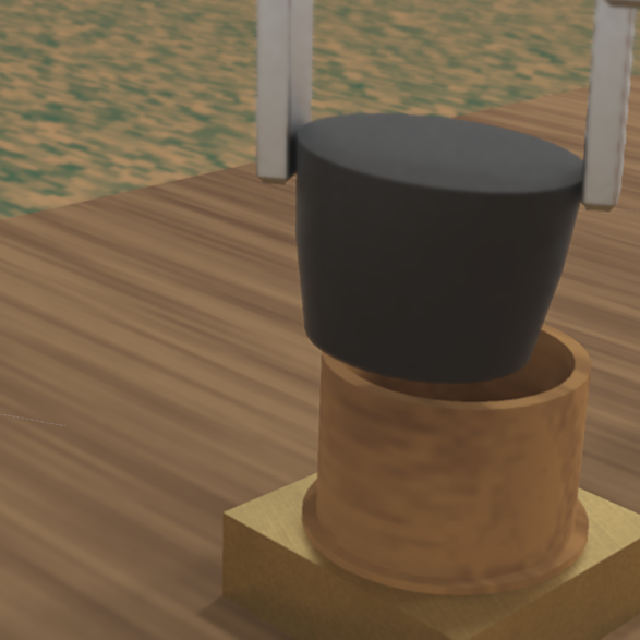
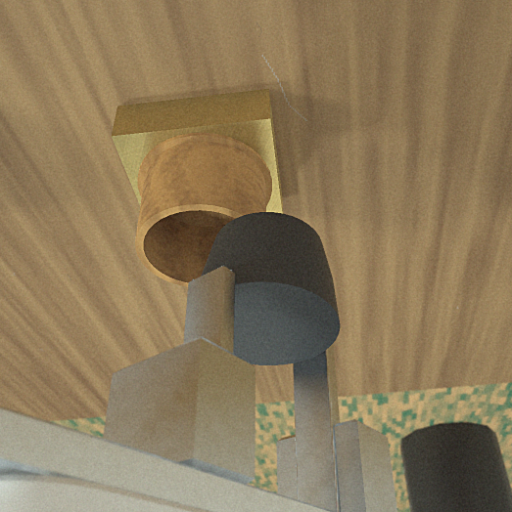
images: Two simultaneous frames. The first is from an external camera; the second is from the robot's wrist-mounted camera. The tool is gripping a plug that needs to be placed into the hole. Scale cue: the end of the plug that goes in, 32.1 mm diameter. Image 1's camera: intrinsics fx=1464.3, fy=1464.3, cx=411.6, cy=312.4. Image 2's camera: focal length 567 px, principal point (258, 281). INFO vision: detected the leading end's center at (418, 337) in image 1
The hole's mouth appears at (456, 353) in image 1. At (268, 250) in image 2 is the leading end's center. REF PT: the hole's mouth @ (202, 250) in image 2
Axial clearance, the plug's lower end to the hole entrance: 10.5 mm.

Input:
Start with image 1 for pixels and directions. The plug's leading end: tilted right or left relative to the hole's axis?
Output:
left

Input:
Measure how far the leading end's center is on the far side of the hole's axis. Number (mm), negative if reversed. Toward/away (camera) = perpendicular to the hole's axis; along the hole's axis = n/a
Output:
-21.3

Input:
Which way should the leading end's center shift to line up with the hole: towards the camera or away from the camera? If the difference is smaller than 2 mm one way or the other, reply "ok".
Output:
away

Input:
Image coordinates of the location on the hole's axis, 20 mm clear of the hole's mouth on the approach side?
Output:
(466, 213)

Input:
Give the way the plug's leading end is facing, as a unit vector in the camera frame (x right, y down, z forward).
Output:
[-0.12, 0.93, 0.35]

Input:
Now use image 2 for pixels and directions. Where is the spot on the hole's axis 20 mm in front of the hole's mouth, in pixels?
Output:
(198, 309)

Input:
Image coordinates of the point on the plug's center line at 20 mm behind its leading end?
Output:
(265, 315)

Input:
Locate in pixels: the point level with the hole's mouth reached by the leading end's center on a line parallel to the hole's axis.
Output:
(267, 220)

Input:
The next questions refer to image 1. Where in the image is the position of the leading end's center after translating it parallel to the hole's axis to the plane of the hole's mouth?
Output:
(413, 415)
